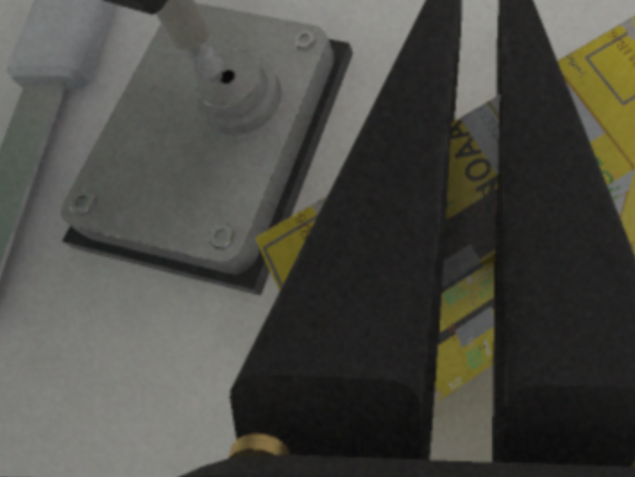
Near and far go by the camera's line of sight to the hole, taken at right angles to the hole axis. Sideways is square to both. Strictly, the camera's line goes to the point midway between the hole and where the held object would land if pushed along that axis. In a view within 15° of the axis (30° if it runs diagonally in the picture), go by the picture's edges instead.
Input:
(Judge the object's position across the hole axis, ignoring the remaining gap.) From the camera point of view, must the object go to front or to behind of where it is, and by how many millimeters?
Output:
To behind, 1.0 mm
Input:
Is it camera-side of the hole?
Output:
Yes.
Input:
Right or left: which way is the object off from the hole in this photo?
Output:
It's off to the left.
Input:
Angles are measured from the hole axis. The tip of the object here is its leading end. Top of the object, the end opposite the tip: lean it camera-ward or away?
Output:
Away
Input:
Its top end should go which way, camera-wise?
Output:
Away from the camera.
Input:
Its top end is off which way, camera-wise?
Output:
Toward the camera.
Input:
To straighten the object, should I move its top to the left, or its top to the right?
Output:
Top to the left
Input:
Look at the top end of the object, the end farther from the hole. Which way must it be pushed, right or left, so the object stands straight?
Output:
Left
